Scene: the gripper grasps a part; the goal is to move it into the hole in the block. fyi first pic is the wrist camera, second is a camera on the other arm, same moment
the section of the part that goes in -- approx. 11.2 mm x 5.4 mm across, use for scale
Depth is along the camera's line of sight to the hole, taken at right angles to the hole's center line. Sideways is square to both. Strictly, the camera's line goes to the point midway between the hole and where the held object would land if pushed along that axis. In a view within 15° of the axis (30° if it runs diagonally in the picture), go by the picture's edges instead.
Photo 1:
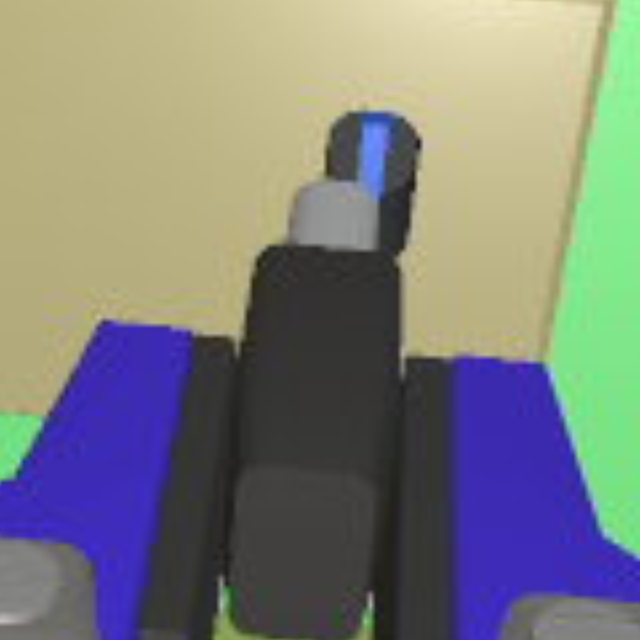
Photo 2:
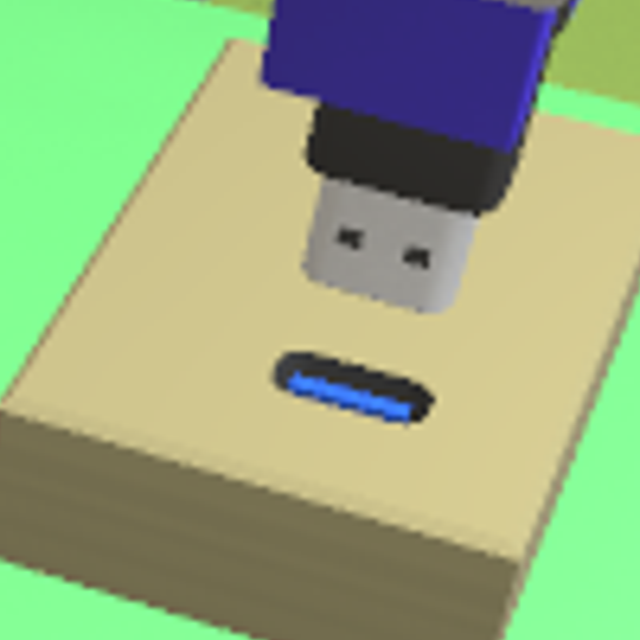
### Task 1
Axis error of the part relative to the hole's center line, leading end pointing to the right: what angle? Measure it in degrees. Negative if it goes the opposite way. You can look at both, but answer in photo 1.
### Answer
-1
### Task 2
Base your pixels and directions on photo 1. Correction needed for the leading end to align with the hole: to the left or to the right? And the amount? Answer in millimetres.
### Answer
right, 2 mm
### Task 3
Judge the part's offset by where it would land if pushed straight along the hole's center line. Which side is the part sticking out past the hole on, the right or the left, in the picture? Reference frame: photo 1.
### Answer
left
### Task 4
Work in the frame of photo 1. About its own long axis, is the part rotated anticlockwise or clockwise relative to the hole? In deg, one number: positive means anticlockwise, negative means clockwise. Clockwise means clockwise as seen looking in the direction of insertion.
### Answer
0
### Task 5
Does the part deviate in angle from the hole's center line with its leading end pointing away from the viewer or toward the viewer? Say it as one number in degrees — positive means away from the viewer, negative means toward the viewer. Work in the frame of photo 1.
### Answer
1
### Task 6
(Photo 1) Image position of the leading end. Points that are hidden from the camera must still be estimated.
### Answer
(329, 256)
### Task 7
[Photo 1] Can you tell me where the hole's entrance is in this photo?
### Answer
(368, 190)
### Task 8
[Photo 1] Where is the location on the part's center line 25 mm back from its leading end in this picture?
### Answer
(305, 502)
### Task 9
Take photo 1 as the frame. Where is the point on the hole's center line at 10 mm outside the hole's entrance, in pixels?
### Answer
(359, 270)
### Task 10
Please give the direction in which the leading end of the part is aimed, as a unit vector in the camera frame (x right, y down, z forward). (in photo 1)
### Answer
[0.10, -0.57, 0.82]
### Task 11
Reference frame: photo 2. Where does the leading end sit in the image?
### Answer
(378, 281)
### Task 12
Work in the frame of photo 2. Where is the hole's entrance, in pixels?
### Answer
(351, 387)
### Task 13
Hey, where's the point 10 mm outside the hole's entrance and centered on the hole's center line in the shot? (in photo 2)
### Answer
(377, 277)
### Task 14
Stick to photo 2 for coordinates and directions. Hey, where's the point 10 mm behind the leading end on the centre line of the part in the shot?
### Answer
(408, 169)
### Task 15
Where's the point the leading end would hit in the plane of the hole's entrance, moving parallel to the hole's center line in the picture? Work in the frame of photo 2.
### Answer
(356, 373)
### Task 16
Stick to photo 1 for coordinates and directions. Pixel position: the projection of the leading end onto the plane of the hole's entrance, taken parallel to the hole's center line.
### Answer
(339, 189)
